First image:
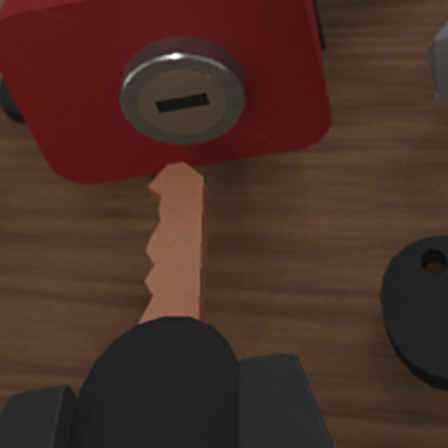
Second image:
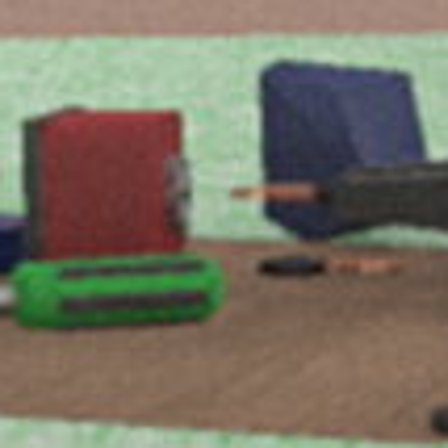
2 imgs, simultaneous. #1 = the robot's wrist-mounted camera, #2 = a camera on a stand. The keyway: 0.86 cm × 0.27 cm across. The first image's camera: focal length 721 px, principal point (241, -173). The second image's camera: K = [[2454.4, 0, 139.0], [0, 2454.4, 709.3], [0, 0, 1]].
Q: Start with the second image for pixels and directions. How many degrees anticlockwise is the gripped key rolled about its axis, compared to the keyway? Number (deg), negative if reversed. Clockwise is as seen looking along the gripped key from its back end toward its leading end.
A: 0
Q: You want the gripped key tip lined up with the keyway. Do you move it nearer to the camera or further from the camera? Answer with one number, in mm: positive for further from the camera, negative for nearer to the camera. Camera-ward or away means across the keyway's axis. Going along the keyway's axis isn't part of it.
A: 0.0
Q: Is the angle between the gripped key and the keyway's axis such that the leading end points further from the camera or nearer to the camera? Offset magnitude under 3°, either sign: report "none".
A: none
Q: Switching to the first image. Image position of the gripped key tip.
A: (178, 169)
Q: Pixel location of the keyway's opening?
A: (182, 102)
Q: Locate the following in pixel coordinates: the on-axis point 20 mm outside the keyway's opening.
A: (174, 217)
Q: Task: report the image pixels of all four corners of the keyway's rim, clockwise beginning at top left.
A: (154, 101), (206, 92), (210, 104), (159, 113)
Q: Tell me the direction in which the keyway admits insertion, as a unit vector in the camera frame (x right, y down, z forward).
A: [-0.02, -0.45, 0.89]
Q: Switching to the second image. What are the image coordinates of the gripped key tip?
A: (231, 193)
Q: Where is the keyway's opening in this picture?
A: (185, 193)
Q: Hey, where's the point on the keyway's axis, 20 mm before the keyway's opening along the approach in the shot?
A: (260, 193)
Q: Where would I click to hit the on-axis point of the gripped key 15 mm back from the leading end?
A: (288, 193)
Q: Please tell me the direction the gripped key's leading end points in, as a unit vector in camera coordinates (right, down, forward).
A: [-0.98, -0.05, 0.19]
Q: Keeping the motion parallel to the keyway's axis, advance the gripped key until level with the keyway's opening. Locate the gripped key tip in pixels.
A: (185, 193)
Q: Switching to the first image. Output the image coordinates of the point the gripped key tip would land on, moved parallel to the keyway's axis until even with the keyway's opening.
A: (182, 102)
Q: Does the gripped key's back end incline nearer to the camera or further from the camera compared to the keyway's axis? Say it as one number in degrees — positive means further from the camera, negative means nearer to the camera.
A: 0
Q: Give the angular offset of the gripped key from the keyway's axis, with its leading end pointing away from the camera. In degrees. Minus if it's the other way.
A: 0
